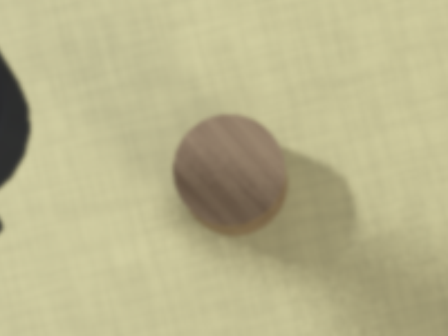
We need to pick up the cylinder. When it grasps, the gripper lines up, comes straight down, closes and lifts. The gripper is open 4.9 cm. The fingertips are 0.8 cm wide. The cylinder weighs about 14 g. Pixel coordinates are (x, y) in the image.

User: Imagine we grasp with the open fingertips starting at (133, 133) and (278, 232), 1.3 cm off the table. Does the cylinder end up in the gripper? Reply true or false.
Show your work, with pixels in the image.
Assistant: Way in: clear.
The fingers overlap it by 2.0 cm from their tips.
Width at the pads: 2.9 cm
Once gripped, the pads press on it about 5° from head-on.
Weight: about 14 g
Center of mass: (231, 176), 0.5 cm horizontally from the middle of where it's gripped
The pads can hold that.
Answer: true
